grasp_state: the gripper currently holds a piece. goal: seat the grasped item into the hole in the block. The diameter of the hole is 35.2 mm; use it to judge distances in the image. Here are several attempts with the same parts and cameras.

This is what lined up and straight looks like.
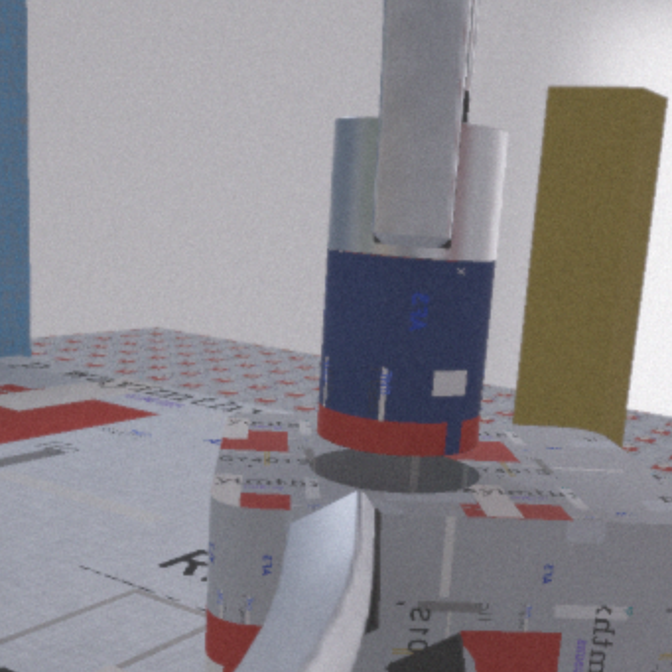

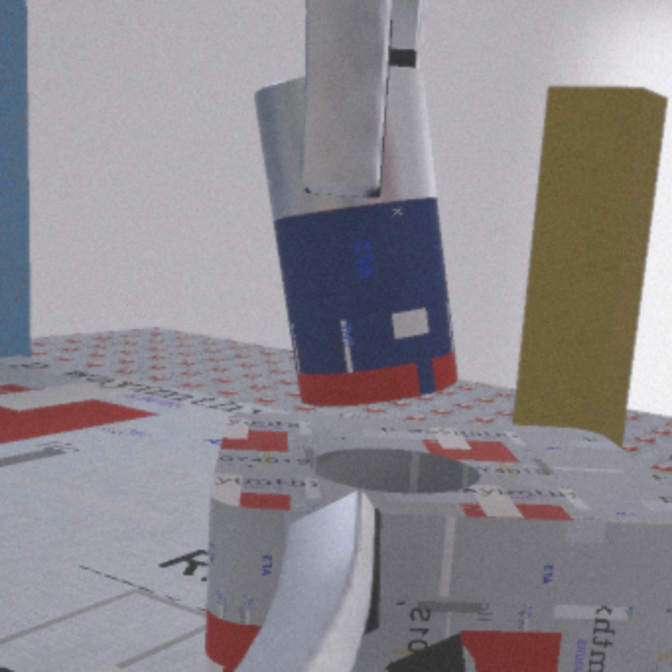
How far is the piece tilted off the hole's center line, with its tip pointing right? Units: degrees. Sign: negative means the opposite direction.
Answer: 12

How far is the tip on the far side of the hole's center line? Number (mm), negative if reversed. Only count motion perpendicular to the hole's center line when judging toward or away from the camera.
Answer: 5.1

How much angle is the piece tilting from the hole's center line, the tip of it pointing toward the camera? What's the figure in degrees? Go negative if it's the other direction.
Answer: 1
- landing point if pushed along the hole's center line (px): (374, 461)
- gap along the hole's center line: 15.1 mm

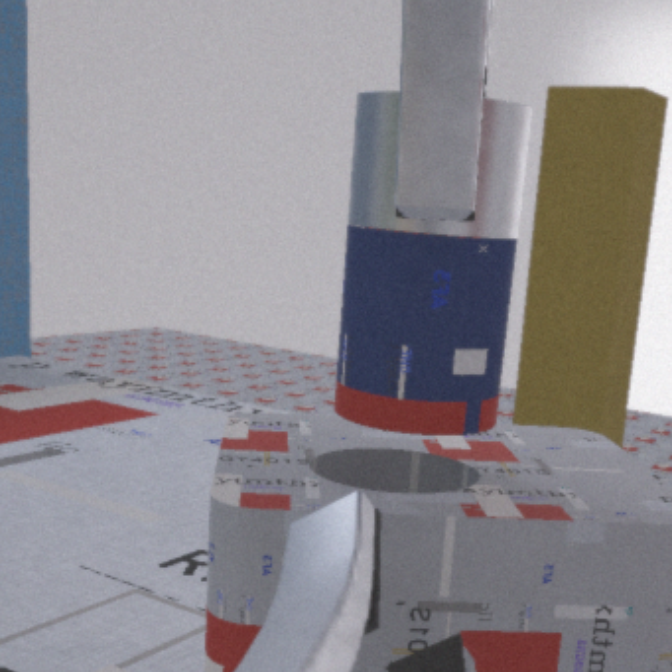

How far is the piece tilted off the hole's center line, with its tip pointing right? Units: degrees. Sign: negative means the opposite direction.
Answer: -1

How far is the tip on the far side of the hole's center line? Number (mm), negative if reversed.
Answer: -0.2

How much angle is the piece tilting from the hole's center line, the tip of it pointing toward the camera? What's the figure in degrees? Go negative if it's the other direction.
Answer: -1
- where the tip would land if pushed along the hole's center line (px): (410, 470)
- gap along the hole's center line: 11.4 mm

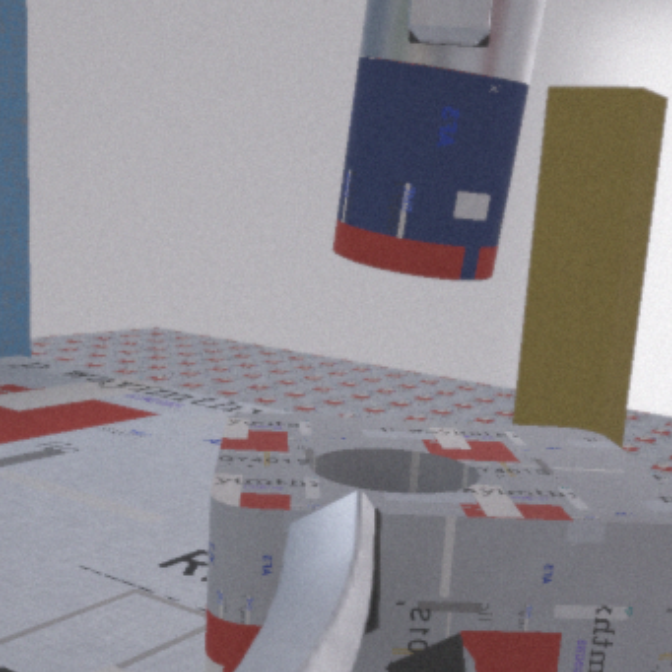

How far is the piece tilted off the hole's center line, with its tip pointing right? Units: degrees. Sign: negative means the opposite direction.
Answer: -5

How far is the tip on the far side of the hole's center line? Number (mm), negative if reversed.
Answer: 7.4

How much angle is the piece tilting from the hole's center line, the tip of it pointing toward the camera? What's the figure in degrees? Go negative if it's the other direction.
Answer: -6
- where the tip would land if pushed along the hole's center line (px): (397, 460)
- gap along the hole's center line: 41.4 mm

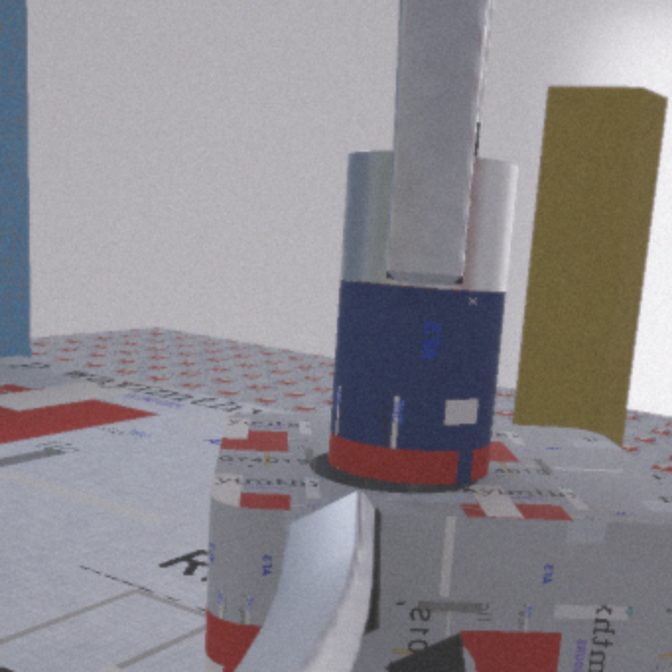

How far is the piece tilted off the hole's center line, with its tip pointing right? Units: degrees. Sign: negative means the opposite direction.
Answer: 0

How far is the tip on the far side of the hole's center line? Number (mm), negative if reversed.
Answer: -0.1

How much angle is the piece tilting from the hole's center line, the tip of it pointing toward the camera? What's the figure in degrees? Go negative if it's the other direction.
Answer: 2
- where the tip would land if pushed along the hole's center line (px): (407, 470)
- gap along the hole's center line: 0.8 mm

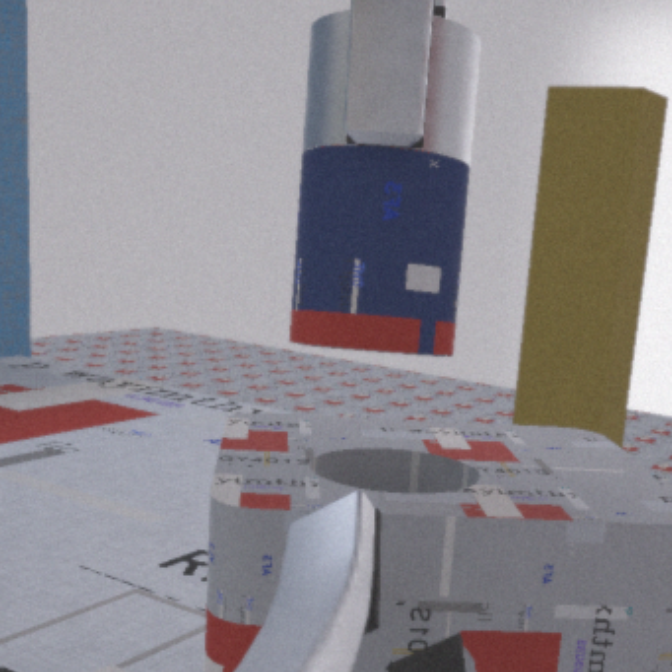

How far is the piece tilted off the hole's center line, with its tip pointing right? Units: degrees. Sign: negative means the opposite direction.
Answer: 0

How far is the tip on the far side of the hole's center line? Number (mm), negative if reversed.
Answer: 0.8

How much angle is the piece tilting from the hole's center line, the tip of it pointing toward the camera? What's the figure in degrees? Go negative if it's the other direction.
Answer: 7
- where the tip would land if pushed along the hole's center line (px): (363, 465)
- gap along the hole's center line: 24.0 mm

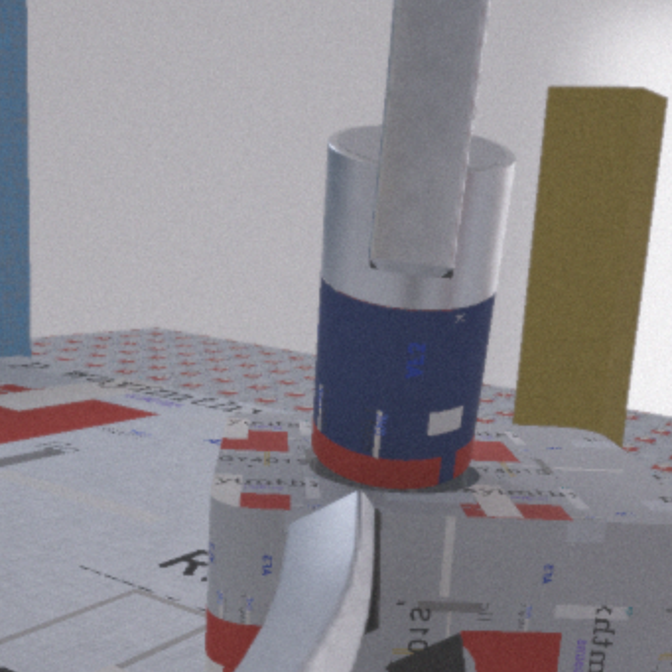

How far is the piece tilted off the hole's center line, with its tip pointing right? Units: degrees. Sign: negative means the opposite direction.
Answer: -1

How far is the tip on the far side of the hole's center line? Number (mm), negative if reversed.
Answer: 0.1

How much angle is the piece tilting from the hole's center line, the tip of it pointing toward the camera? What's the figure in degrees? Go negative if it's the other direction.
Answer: -16
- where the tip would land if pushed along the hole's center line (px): (390, 468)
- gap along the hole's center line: 4.5 mm
